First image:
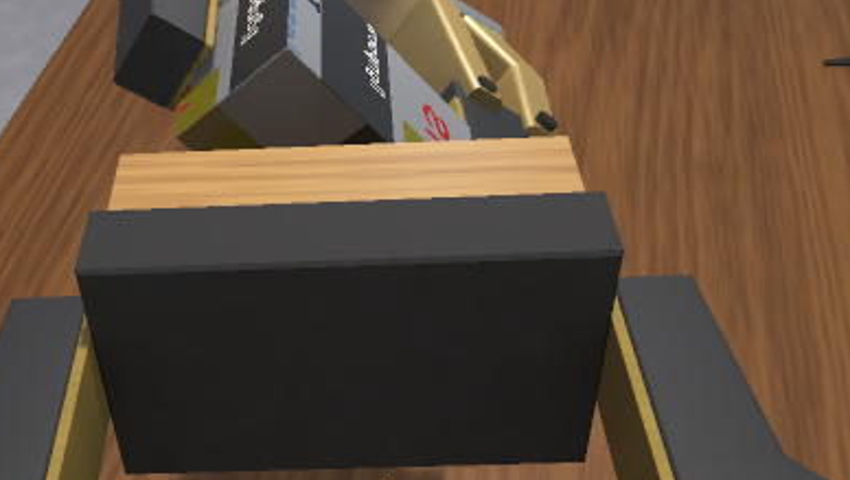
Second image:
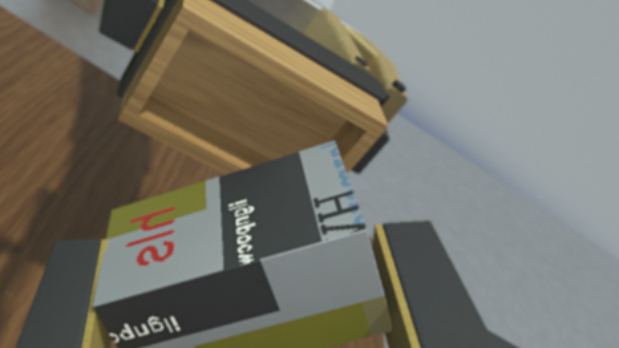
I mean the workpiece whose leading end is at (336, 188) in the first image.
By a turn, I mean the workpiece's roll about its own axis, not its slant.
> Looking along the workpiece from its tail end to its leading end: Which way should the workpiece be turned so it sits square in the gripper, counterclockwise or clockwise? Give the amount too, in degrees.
clockwise, 15°
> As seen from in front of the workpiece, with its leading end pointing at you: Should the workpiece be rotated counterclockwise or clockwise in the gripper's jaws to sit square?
counterclockwise
